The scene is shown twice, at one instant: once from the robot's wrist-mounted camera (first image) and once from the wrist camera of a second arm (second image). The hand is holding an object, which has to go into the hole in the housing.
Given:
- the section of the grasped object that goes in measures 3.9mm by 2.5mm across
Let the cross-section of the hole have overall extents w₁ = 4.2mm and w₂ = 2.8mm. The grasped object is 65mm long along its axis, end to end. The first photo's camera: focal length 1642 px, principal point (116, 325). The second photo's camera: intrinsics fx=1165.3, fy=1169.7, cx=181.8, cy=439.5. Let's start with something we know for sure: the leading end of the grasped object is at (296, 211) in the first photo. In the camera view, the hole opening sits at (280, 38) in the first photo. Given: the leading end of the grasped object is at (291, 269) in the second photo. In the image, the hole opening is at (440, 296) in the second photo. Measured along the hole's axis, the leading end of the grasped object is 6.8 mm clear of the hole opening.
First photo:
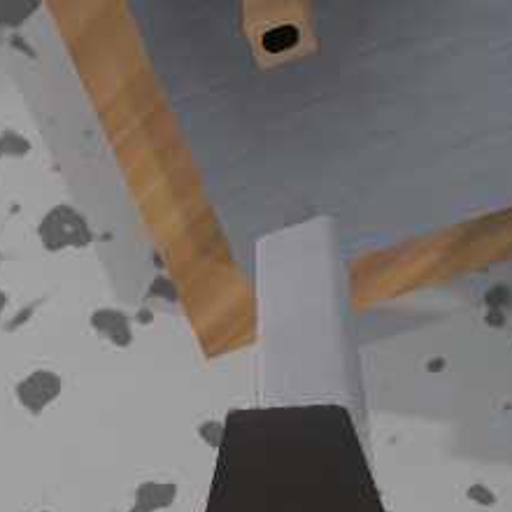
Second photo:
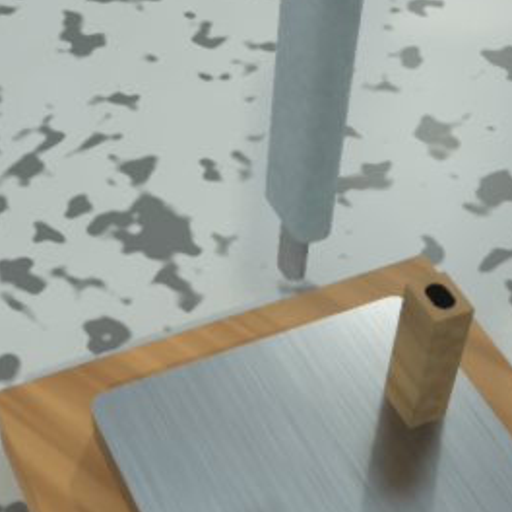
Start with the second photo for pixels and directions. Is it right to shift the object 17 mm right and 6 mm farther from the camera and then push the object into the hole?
Yes. It's already straight, so go ahead.

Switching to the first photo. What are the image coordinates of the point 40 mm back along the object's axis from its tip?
(311, 392)

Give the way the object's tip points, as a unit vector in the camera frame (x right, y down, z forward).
[0.06, -0.47, 0.88]

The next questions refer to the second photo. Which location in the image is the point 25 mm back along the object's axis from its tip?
(312, 71)

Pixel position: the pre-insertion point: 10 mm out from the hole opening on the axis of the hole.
(455, 230)

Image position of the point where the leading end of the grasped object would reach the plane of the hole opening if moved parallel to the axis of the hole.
(286, 313)

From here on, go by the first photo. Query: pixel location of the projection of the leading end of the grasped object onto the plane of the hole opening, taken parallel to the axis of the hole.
(294, 186)
